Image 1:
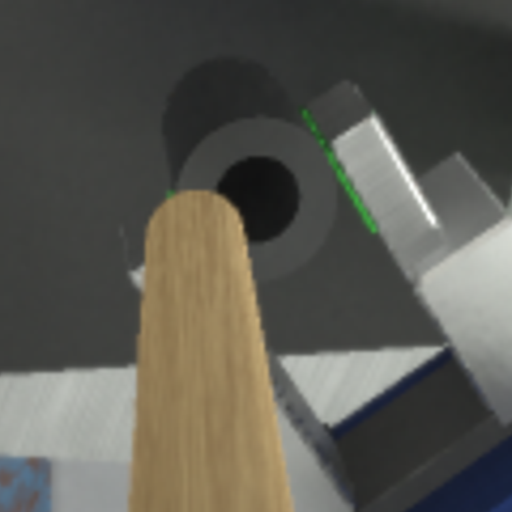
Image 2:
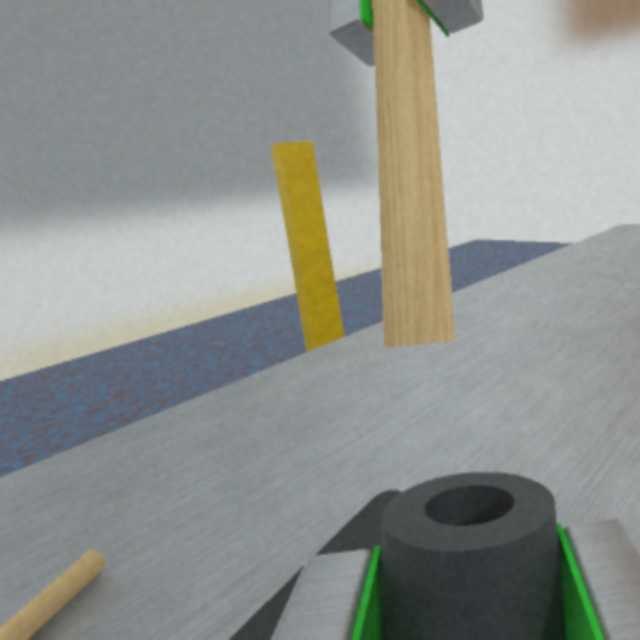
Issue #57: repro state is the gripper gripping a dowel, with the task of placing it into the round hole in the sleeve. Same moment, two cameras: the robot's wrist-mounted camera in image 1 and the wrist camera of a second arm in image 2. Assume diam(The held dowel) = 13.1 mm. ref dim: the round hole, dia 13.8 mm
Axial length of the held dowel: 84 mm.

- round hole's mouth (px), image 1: (257, 199)
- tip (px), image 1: (195, 239)
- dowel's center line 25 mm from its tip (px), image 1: (200, 332)
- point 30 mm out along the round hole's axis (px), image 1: (290, 286)
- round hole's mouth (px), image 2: (469, 503)
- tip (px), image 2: (420, 343)
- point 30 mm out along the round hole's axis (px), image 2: (462, 302)
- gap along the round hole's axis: 0.0232 m
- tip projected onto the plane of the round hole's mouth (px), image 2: (422, 484)
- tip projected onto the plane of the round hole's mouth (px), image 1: (183, 178)

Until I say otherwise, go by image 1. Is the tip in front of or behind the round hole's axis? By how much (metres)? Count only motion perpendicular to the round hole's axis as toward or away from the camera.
0.0071 m in front

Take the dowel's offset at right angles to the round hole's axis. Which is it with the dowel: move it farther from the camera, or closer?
Move it farther from the camera, 7.1 mm.

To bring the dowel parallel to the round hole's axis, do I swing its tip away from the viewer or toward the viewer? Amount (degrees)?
1° toward

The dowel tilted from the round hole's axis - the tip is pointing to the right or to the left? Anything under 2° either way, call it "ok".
right

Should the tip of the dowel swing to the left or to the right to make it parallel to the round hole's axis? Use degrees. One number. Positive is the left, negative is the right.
3
